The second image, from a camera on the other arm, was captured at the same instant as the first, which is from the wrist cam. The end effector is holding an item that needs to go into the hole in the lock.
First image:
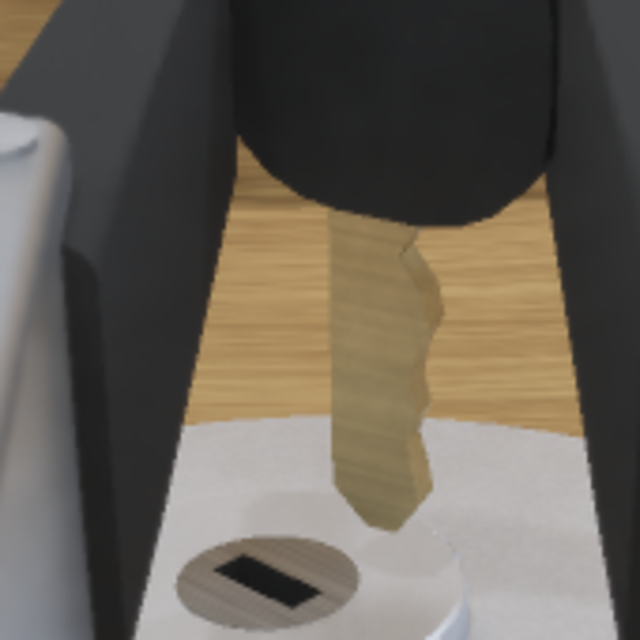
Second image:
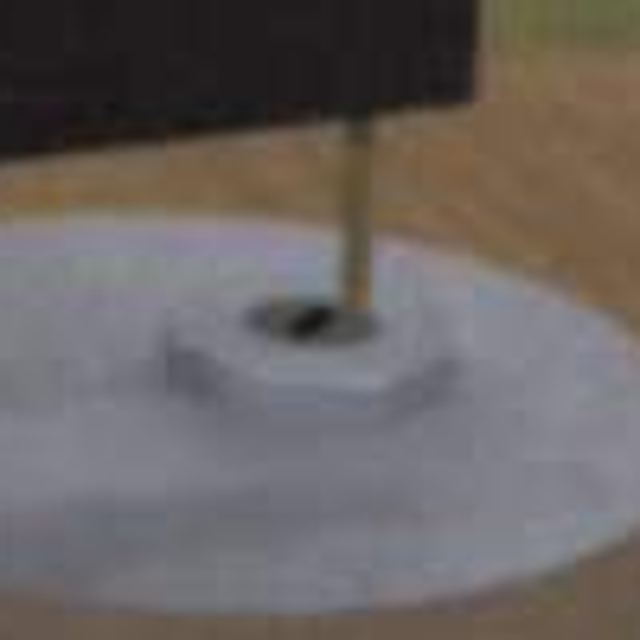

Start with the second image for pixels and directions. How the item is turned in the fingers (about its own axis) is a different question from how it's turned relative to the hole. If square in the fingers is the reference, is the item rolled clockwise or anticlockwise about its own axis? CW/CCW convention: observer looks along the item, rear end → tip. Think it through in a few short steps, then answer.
Across its tip, its midline runs from [341, 309] to [367, 310]
Square in the fingers, that would run from [342, 311] to [367, 308]
So it's rolled about 25° clockwise
Final answer: clockwise

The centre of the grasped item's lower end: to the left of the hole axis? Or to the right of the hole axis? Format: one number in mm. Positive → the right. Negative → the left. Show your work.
Tip at [354, 309], hole at [312, 322]
Gap along the axis ≈ 4.9 mm
Pushed straight in, it lands at [350, 357]
Its miss has a component of 40.3 px to the right
Scale that way ≈ 10.01 px/mm
Offset = 40.3 / 10.01 = 4.0 mm
Final answer: 4.0

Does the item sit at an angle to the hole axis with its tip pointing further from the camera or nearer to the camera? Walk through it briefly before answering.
If it were straight, the item would be seen about 69° from end-on
It's seen about 66° from end-on
Its rear end leans 69 - 66 = 3° nearer to the camera, so its tip points further from the camera
Final answer: further

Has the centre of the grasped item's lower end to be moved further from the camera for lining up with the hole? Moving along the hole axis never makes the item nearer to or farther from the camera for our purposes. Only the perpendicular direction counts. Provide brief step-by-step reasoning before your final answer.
The second image: tip at [354, 309], hole at [312, 322]
The first image: tip at [388, 520], hole at [267, 581]
Let g be the gap along the axis, d the offset away from the second image's camera, and s the offset to the right in the second image
s ≈ 4.0 mm
In the second image it looks 1.5 mm out along the axis: 0.93 g + 0.36 d = 1.5
In the first image it looks 9.4 mm across the axis (right is positive): -0.89 d + 0.46 s = 9.4
Solving: g = 4.9 mm, d = -8.5 mm
Final answer: yes

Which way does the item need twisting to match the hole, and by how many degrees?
Clockwise, 17°

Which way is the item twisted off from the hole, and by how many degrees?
Counterclockwise, 17°
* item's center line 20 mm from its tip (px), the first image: [388, 290]
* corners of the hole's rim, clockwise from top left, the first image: [212, 570], [244, 554], [324, 592], [292, 610]
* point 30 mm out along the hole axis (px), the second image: [340, 36]
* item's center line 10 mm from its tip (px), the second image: [357, 214]
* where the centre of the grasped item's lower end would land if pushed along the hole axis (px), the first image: [391, 575]
